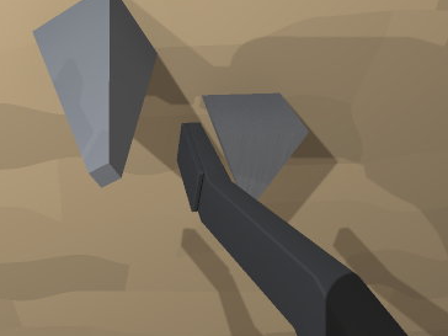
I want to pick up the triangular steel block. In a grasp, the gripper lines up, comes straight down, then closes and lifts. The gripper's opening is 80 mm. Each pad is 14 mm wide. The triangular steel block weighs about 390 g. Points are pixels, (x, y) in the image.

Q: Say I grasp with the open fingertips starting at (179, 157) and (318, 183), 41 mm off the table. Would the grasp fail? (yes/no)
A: yes
